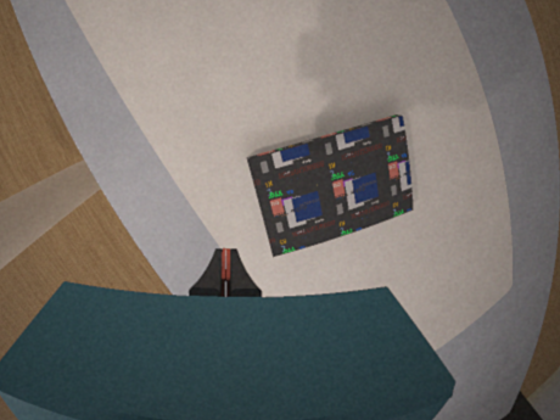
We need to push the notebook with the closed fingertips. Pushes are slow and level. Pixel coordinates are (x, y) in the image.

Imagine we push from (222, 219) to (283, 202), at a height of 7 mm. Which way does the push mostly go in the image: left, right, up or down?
right

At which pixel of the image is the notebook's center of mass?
(338, 186)

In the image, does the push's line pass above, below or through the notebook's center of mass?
Through it

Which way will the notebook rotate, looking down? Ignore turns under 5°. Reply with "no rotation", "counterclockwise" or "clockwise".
no rotation
